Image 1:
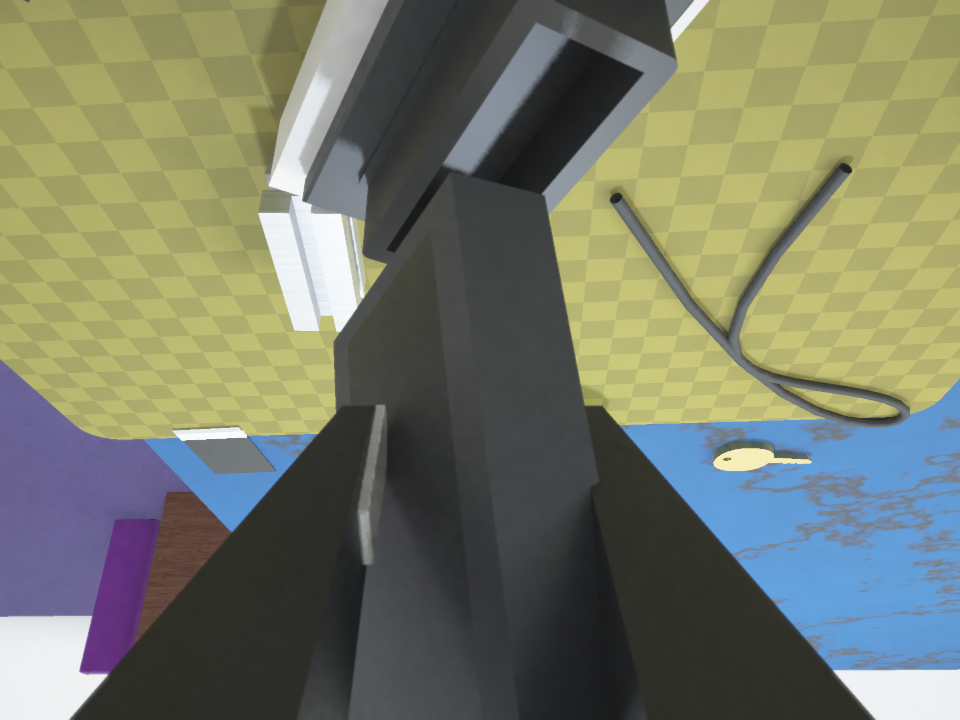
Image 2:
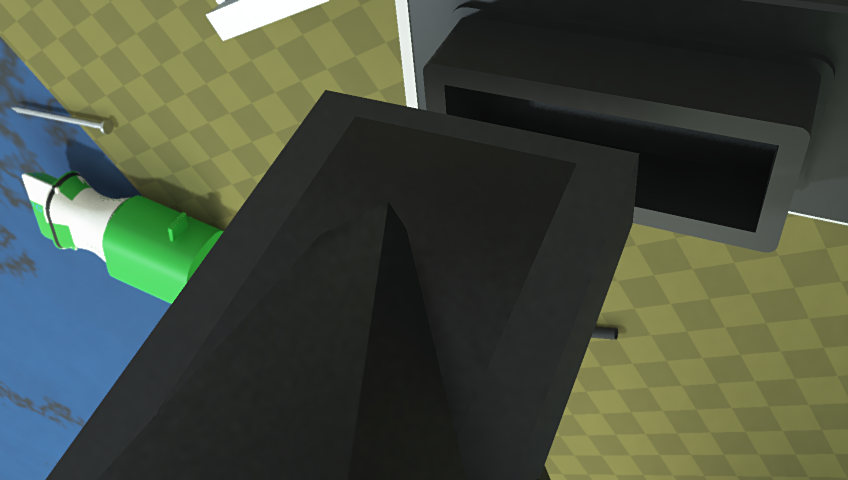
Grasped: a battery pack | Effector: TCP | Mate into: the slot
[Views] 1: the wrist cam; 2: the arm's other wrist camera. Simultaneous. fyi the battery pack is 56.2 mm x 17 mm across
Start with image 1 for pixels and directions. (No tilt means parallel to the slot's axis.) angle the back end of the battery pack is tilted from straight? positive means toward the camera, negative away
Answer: -4°

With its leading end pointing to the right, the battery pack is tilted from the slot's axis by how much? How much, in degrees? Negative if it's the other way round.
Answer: -6

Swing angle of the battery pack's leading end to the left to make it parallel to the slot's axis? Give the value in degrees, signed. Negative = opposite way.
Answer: -6

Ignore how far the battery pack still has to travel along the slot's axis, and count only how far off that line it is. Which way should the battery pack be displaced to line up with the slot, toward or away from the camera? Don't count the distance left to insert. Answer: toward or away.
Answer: toward

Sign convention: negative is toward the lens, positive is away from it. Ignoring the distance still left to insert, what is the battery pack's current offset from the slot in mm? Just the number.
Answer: 14.1

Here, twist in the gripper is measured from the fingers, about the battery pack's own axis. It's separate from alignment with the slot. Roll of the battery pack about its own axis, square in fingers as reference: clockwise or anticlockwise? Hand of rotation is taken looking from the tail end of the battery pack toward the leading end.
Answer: clockwise
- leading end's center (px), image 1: (426, 276)
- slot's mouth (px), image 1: (498, 173)
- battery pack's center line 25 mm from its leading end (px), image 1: (438, 399)
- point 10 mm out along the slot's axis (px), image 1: (499, 216)
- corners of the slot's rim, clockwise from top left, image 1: (536, 22), (644, 72), (472, 276), (385, 250)
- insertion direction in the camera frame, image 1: [0.00, -0.86, 0.51]
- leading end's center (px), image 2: (476, 154)
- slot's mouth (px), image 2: (596, 157)
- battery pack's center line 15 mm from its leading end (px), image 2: (442, 216)
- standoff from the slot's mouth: 12.3 mm
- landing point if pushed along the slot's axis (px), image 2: (500, 114)
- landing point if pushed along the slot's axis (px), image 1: (427, 224)
